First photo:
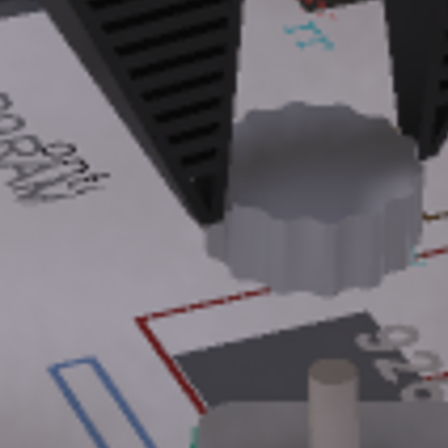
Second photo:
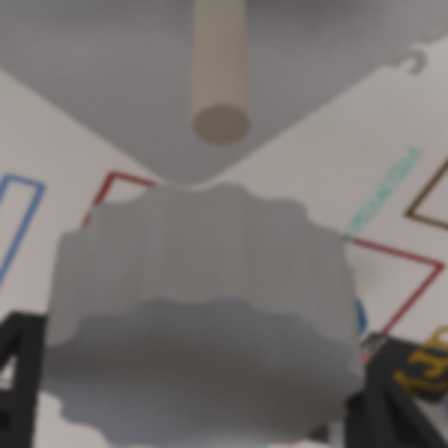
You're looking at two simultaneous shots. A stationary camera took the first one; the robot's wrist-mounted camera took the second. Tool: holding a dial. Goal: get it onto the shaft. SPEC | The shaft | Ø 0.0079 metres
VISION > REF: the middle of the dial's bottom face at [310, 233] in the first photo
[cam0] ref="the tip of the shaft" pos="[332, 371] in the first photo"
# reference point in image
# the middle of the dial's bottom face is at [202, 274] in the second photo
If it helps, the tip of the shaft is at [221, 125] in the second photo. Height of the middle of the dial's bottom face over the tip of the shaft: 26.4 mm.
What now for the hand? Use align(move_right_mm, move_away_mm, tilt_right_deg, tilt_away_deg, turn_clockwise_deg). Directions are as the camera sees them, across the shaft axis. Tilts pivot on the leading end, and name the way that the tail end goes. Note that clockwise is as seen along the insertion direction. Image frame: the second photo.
align(2.7, 1.7, 1, -4, 0)
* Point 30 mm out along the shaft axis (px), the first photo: [329, 211]
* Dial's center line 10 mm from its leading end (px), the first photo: [312, 181]
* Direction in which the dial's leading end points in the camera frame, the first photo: [0.02, 0.85, 0.52]
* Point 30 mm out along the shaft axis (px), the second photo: [225, 309]
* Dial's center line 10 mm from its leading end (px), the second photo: [201, 352]
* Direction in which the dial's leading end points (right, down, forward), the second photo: [0.02, -0.68, 0.73]
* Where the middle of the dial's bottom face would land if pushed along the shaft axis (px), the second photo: [202, 116]
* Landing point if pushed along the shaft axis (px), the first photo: [313, 374]
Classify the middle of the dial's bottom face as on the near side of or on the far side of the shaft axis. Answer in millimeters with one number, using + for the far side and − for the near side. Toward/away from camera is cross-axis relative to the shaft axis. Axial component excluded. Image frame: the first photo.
-0.7
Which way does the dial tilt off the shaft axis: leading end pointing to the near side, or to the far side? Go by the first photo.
Far side
